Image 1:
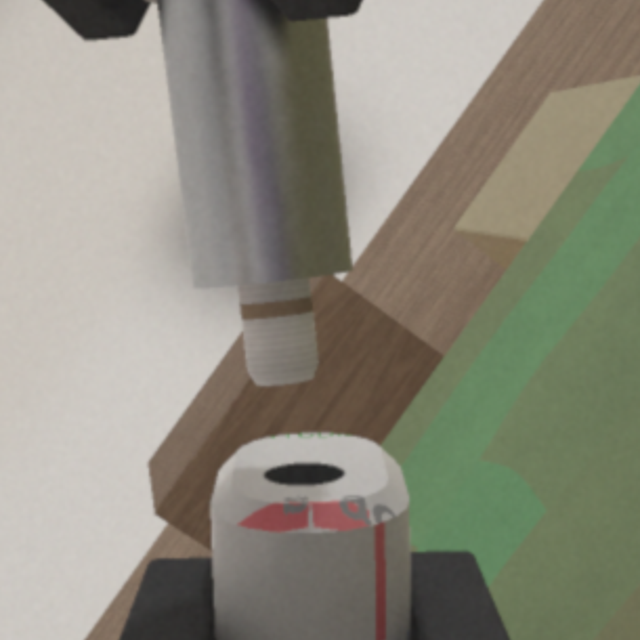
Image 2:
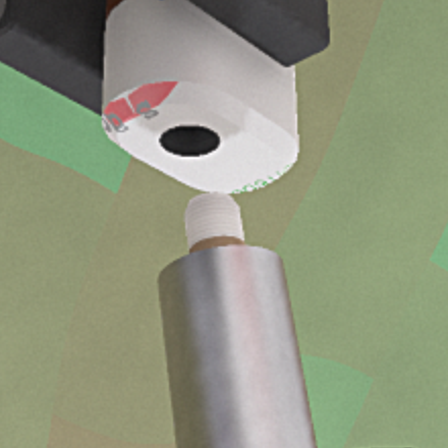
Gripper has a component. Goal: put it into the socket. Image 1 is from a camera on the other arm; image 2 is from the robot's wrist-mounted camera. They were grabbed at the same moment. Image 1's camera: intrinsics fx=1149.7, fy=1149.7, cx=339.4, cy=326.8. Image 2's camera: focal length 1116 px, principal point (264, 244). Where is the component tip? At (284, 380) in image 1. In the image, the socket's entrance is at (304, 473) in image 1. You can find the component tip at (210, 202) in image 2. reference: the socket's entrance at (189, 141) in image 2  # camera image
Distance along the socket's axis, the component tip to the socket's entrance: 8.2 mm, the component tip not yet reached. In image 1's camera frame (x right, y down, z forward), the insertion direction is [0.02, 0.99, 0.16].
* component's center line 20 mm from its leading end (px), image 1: (259, 158)
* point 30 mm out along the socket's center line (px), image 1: (296, 134)
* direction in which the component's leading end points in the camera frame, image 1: [0.11, 0.99, 0.08]
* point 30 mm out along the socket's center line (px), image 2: (189, 380)
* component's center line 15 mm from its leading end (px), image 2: (227, 321)
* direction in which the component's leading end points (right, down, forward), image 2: [-0.15, -0.89, 0.43]
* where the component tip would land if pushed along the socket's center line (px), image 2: (209, 142)
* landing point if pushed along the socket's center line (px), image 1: (286, 468)
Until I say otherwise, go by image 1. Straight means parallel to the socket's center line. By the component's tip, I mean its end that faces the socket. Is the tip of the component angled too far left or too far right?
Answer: Too far right
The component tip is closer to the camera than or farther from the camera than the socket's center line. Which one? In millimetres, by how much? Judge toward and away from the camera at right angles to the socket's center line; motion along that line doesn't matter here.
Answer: 1.8 mm farther
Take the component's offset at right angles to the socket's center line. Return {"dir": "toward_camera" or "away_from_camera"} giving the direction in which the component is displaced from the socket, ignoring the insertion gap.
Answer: {"dir": "away_from_camera"}
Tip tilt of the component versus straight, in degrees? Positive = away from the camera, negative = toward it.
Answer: -4.9°
